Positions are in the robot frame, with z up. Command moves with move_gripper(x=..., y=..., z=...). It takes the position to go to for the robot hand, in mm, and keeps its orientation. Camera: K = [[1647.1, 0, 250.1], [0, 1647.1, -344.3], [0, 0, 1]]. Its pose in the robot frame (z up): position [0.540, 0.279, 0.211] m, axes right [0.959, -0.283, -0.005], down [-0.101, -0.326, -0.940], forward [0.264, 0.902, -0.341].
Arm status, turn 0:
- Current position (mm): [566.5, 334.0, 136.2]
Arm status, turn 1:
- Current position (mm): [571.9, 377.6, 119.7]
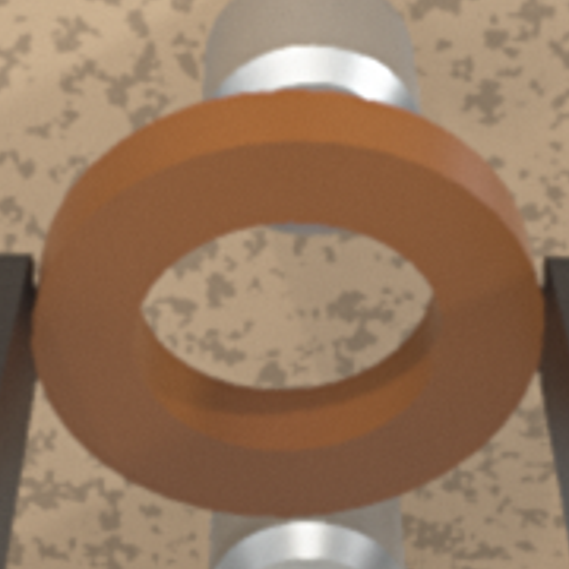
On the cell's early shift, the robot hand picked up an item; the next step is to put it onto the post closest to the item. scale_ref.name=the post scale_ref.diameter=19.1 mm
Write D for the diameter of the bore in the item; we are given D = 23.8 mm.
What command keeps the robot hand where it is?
move_gripper(x=571.9, y=377.6, z=119.7)

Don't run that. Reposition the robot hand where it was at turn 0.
move_gripper(x=566.5, y=334.0, z=136.2)
